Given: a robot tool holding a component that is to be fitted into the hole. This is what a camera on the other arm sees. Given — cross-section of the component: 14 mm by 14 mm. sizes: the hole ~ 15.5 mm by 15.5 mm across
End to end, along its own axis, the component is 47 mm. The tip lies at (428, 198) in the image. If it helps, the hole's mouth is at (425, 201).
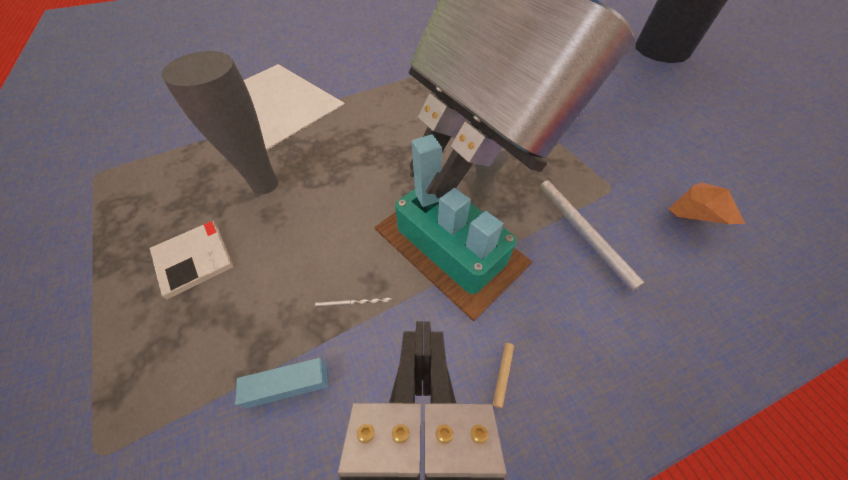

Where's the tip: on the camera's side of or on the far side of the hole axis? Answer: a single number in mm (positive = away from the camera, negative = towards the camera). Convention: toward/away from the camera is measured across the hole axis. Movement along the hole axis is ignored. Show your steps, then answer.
Tip at (428, 198), hole at (425, 201)
Gap along the axis ≈ 3.2 mm
Pushed straight in, it lands at (428, 201)
Its miss has a component of 0.6 px away from the camera
Scale that way ≈ 1.05 px/mm
Offset = 0.6 / 1.05 = 0.6 mm
Answer: 0.6

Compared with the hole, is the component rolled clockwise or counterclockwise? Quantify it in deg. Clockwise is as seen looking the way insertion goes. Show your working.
Across its tip, its midline runs from (419, 200) to (436, 195)
Matched to the hole, that would run from (421, 202) to (434, 193)
So it's rolled about 21° clockwise
Answer: clockwise, 21 degrees

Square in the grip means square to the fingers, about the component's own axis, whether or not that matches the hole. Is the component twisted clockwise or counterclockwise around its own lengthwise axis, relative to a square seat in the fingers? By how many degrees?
clockwise, 13 degrees

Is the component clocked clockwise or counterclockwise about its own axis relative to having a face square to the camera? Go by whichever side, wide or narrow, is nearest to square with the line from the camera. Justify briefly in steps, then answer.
Across its tip, its midline runs from (419, 200) to (436, 195)
Square to the camera, that would run from (419, 198) to (436, 197)
So it's rolled about 22° counterclockwise
Answer: counterclockwise
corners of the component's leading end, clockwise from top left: (416, 194), (432, 189), (439, 201), (423, 206)
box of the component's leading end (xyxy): [416, 189, 439, 206]
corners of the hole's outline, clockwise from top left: (410, 201), (426, 190), (441, 201), (425, 213)
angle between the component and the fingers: 36 degrees
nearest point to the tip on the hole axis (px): (425, 198)
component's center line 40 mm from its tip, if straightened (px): (429, 154)
